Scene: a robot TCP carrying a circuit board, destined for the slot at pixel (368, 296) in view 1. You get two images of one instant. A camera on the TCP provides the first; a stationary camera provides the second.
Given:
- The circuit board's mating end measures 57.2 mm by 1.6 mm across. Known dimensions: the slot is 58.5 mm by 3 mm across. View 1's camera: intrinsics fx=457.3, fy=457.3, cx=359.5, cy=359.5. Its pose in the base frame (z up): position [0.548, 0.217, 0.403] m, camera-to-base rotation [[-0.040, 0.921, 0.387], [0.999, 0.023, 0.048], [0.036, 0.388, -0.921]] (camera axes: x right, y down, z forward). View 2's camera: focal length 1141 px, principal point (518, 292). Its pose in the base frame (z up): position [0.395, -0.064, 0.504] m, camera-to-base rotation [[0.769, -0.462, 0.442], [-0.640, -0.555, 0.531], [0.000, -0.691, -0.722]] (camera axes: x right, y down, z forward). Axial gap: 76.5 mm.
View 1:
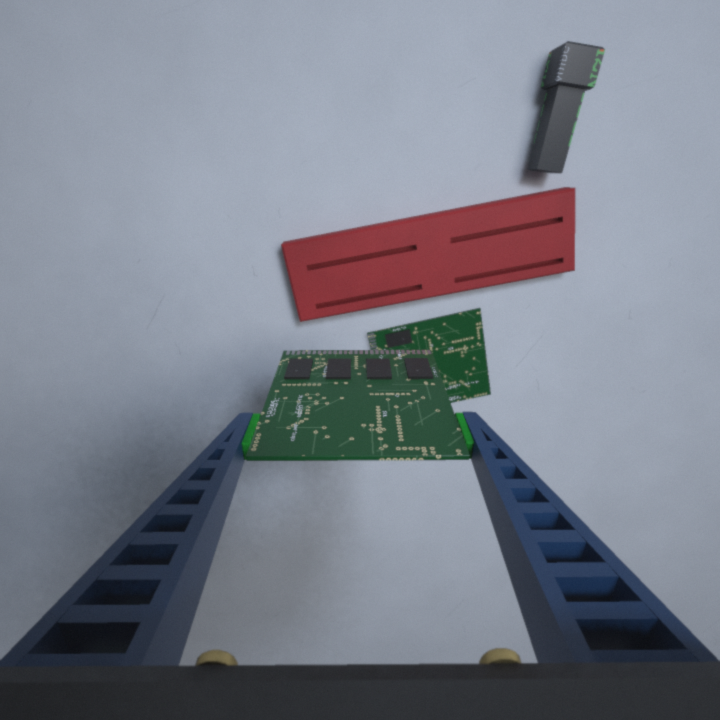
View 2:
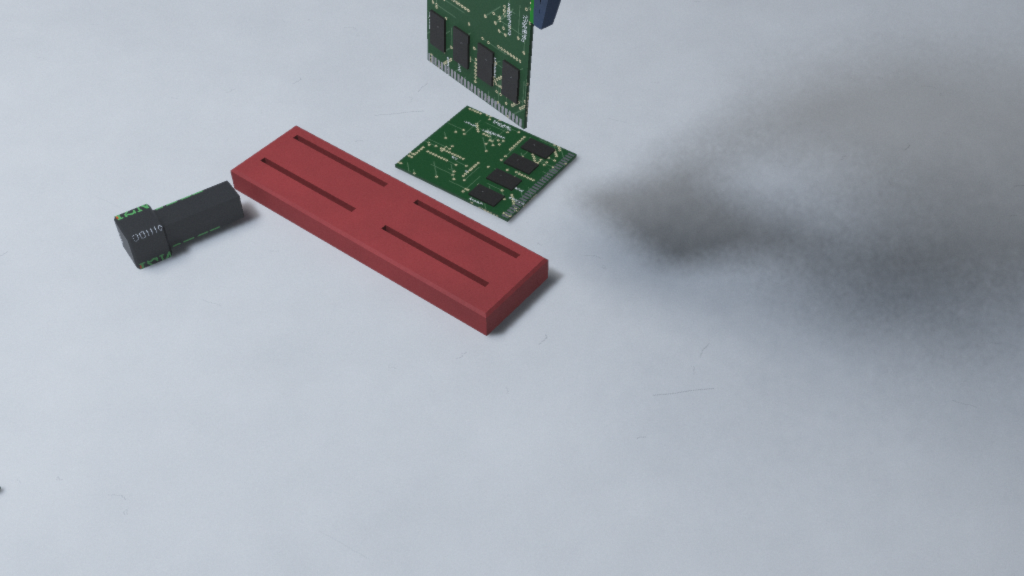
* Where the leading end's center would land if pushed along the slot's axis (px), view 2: (480, 236)
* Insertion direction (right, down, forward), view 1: [-0.04, -0.39, 0.92]
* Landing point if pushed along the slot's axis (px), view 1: (353, 299)
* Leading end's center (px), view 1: (357, 351)
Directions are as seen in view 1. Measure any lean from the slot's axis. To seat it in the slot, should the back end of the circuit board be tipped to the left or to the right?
right
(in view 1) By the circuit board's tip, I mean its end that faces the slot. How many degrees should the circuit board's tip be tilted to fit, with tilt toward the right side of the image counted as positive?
-2°
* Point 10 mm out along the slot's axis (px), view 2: (464, 211)
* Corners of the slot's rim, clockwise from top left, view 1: (315, 304), (421, 284), (422, 289), (316, 309)
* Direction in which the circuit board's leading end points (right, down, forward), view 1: [-0.01, -0.42, 0.91]
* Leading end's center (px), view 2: (475, 93)
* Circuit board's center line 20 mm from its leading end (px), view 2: (476, 49)
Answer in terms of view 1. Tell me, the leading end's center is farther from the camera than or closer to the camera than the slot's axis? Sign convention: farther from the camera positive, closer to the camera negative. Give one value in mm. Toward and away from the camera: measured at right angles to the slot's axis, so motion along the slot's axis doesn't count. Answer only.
0.2
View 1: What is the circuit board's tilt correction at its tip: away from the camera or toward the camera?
The tip needs 2° away from the camera.
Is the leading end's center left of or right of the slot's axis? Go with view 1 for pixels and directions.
Left
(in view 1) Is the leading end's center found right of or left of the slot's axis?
Left
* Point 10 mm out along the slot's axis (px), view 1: (369, 301)
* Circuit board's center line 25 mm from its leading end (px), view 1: (357, 381)
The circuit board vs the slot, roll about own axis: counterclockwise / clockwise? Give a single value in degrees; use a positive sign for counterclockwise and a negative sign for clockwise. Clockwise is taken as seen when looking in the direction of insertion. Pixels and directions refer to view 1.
-10
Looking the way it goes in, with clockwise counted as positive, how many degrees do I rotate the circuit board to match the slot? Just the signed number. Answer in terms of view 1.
-10
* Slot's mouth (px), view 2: (465, 228)
